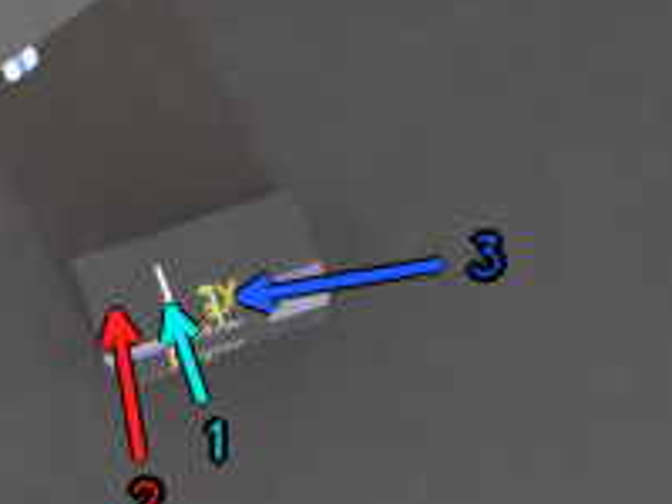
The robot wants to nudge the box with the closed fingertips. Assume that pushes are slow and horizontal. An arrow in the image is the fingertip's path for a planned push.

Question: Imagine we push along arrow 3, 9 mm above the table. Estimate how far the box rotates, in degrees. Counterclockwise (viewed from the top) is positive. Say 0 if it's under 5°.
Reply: 0
